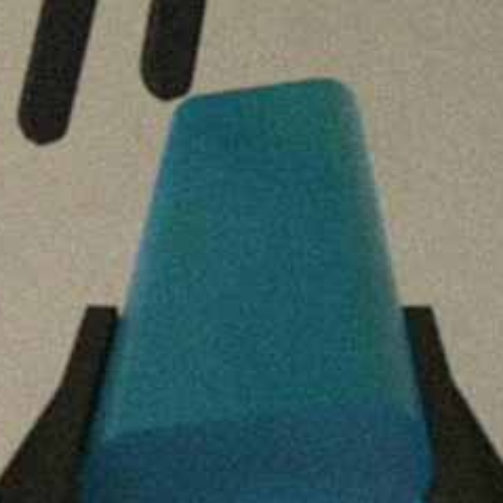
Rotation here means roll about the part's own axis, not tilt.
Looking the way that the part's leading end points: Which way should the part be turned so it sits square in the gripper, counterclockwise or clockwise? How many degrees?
8.5° clockwise
